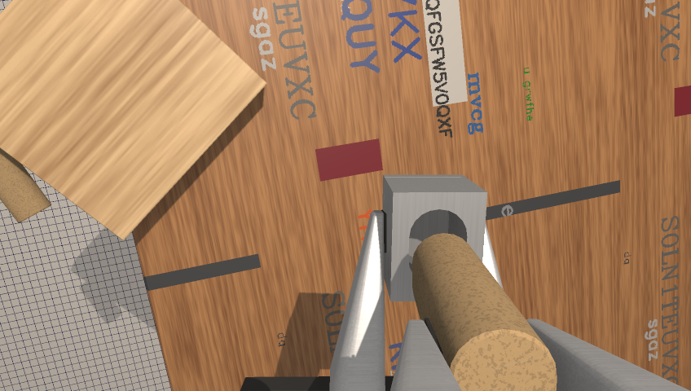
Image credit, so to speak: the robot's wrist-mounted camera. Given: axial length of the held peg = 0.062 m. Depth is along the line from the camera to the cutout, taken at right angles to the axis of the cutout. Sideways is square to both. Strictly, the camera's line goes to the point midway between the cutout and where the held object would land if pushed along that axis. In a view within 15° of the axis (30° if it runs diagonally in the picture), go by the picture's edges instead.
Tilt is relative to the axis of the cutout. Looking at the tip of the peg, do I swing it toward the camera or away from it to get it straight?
Toward
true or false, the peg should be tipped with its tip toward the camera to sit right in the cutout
true
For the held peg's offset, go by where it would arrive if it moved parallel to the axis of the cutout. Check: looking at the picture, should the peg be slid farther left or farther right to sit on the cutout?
Farther right
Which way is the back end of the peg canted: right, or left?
It's canted left.
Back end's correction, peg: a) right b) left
a
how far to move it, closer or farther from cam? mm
closer, 2.8 mm
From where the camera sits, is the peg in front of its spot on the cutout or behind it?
behind
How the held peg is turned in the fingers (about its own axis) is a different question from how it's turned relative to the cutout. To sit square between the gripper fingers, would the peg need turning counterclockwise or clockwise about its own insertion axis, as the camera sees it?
Clockwise
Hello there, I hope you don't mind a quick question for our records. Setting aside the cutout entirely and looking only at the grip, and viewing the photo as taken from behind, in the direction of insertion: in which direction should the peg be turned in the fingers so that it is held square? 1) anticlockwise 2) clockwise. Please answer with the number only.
2
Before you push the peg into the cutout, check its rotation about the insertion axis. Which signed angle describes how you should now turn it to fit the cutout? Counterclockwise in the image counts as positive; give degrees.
-1.8°
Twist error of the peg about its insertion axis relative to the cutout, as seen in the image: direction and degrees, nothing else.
counterclockwise 1.8°
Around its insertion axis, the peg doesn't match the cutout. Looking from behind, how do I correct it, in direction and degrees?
Clockwise by 1.8°
